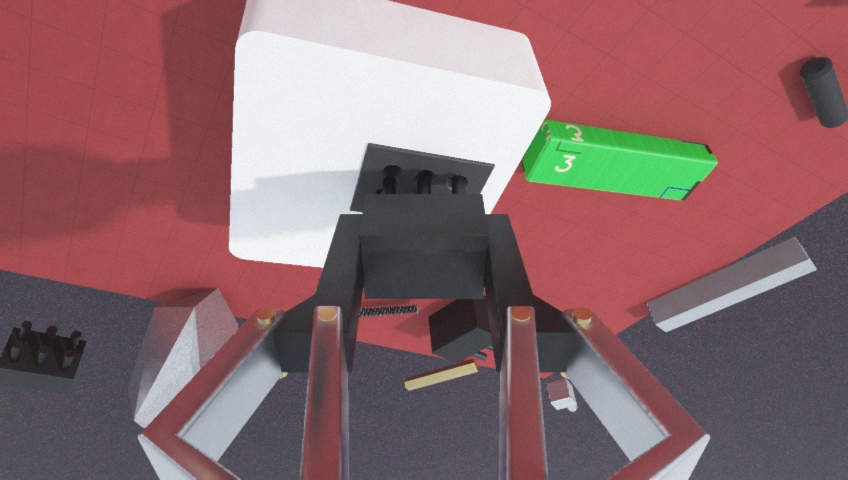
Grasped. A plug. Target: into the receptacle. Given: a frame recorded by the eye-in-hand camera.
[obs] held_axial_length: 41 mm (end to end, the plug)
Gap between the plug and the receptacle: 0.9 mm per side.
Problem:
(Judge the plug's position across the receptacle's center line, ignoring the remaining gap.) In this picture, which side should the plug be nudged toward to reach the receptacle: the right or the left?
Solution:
It should be nudged toward the left.

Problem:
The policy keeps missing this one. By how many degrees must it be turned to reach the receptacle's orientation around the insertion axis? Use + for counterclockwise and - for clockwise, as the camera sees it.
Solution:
-15.9°

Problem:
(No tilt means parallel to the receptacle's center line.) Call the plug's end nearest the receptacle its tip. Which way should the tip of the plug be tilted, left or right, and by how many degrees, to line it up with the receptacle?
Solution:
Left, 3.3 degrees

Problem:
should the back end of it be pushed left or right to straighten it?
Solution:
right

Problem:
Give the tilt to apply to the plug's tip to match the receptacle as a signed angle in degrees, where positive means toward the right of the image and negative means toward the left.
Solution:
-3.3°

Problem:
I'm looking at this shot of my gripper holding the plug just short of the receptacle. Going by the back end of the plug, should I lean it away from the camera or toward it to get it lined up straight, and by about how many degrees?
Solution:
Away from the camera, 15.0°

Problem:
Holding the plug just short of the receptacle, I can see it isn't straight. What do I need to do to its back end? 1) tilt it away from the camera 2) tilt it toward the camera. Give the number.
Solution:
1
